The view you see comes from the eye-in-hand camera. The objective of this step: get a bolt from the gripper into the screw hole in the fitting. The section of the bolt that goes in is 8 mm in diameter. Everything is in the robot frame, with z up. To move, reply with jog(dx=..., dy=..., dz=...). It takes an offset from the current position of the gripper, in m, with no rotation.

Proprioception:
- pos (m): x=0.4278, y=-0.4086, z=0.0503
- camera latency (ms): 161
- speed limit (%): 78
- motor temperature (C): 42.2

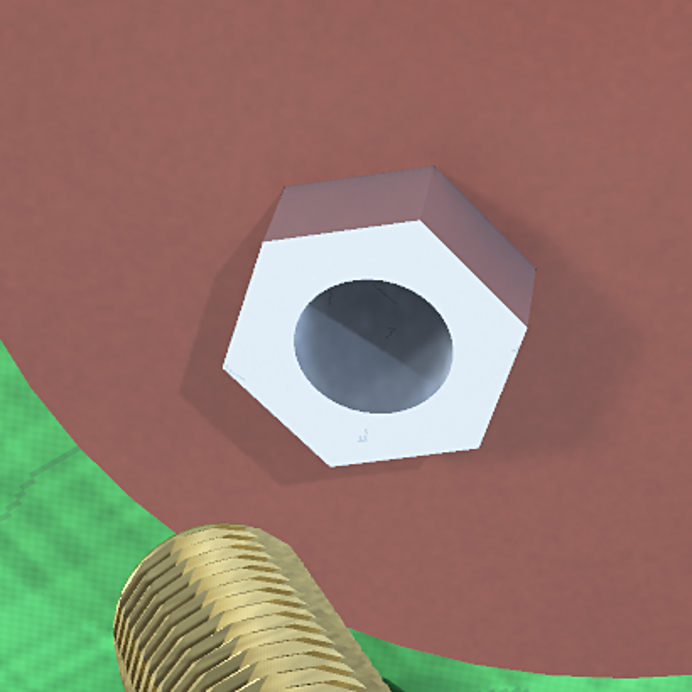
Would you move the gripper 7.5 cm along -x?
jog(dx=-0.0750, dy=0.0000, dz=0.0000)
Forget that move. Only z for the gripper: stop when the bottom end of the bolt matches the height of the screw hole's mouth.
jog(dx=0.0000, dy=0.0000, dz=-0.0293)
